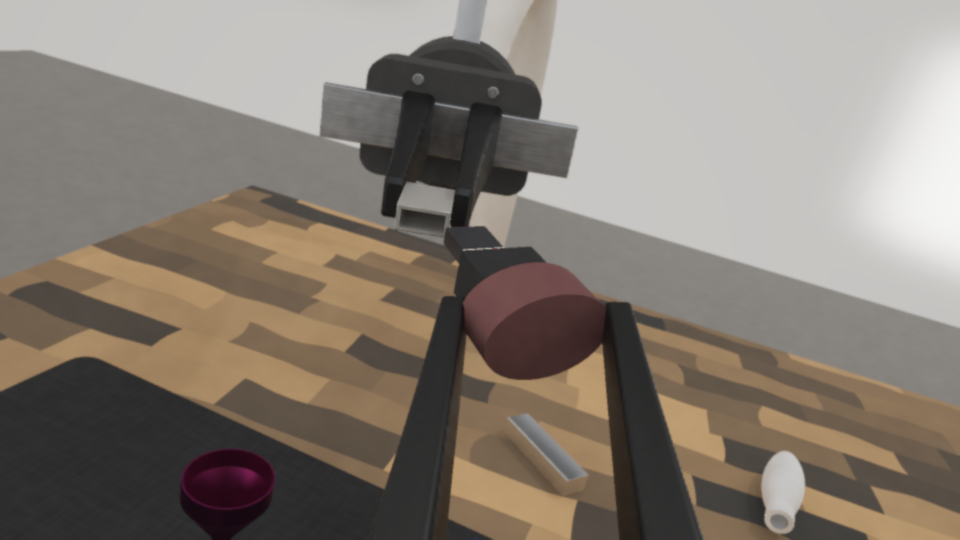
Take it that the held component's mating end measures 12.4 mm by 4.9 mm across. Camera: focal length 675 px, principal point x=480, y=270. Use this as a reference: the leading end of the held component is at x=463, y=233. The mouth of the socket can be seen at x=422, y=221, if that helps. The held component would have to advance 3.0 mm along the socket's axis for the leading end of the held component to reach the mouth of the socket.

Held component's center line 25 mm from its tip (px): x=501, y=279
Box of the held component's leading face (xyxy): [443, 225, 483, 241]
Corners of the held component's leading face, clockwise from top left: x=446, y=227, x=483, y=225, x=480, y=240, x=443, y=241
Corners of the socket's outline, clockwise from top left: x=401, y=208, x=445, y=216, x=443, y=233, x=398, y=226
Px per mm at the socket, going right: 3.5
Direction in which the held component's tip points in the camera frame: [-0.41, -0.52, 0.75]
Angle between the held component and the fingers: 28°
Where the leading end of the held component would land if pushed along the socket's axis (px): x=464, y=230
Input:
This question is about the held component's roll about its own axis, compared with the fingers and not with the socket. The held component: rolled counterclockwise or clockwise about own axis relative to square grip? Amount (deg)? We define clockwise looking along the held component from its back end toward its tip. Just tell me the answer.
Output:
12° clockwise
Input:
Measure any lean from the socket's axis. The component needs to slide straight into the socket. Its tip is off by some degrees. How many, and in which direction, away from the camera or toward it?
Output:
6 degrees, toward the camera.
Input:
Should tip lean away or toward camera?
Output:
away
